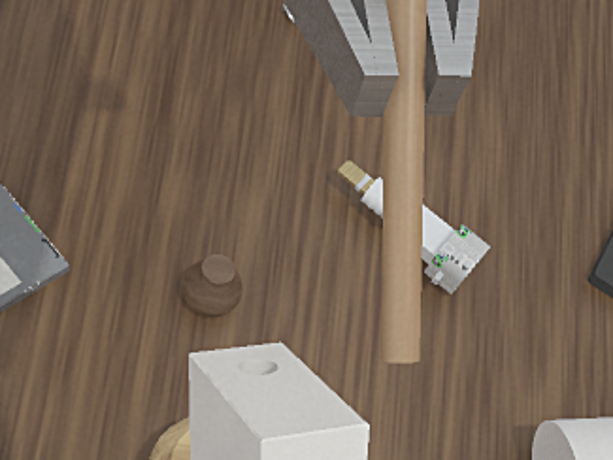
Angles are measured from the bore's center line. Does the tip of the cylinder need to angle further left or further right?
Further left
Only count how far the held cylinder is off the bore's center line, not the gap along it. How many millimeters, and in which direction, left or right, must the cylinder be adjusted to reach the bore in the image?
18.4 mm, left
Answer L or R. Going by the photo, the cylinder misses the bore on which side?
R
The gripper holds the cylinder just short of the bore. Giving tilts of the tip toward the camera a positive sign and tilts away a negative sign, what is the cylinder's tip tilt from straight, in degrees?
+12°
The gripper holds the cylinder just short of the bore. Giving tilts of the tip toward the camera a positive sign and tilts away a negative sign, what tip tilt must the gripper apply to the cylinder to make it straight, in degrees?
-12°
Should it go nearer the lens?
Yes
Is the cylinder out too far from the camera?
Yes
